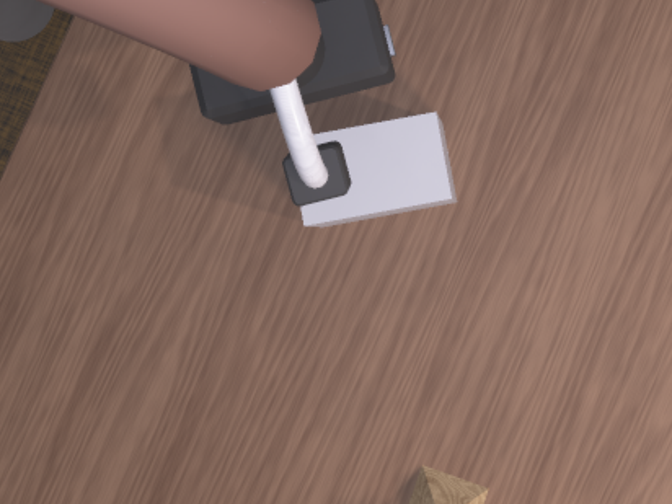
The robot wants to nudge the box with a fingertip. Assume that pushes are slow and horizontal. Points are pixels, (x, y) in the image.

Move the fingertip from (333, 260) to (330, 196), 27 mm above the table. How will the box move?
It slides, and turns clockwise by about 20° (seen from above).

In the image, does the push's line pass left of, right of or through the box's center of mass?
Left of it
